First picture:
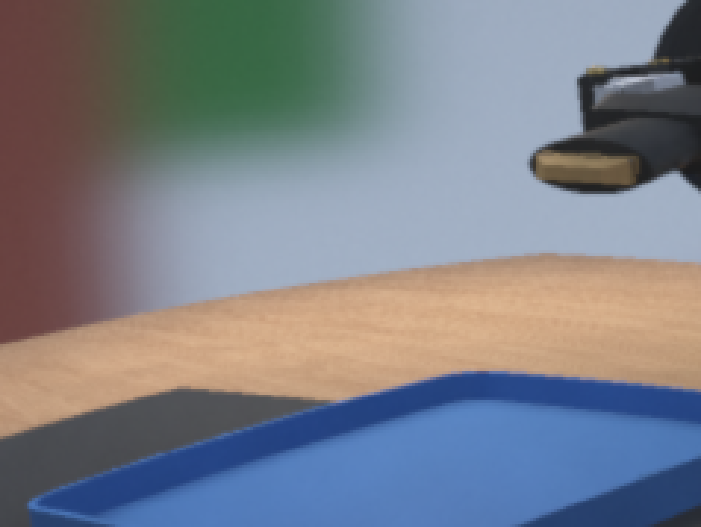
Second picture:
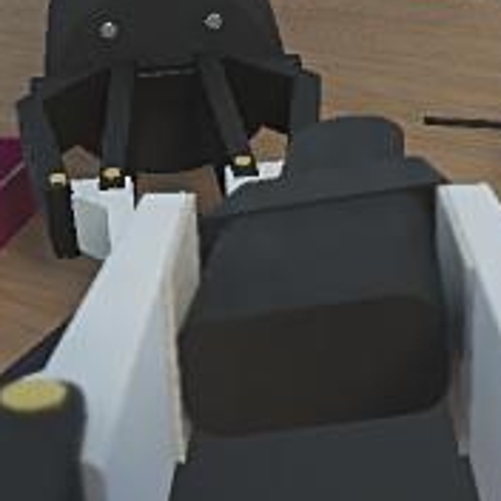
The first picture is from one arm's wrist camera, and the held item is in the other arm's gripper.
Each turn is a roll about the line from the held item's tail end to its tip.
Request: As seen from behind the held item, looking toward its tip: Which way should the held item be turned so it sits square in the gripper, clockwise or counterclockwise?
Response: Clockwise
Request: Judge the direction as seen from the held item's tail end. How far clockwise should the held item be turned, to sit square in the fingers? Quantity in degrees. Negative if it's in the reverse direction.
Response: 8.8
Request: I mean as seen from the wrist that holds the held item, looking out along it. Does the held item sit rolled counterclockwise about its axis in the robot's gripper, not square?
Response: Yes
